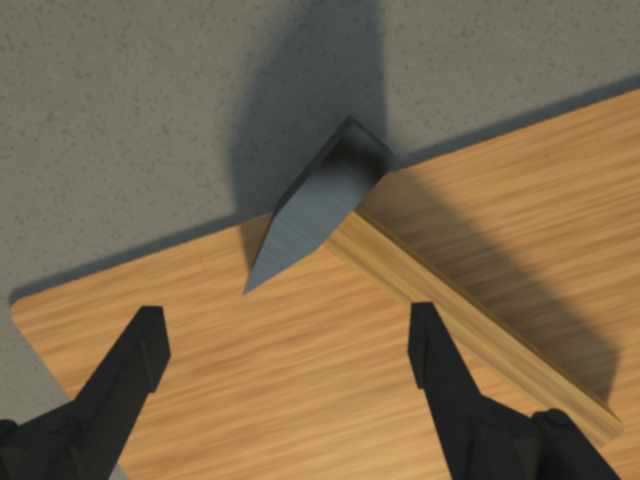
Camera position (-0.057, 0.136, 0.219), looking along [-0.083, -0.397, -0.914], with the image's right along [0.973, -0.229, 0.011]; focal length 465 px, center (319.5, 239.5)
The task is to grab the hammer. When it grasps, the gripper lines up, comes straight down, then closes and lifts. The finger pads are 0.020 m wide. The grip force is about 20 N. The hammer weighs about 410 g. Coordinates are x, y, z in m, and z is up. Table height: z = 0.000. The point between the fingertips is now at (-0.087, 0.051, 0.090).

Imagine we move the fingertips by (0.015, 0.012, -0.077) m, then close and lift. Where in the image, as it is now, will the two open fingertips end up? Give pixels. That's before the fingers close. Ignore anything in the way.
(235, 208) and (406, 206)

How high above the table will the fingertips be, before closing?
0.013 m

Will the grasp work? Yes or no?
Yes

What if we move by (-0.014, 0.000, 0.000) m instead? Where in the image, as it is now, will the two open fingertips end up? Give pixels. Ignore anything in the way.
(127, 339) and (367, 336)

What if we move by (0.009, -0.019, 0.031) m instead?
(188, 442) and (468, 438)
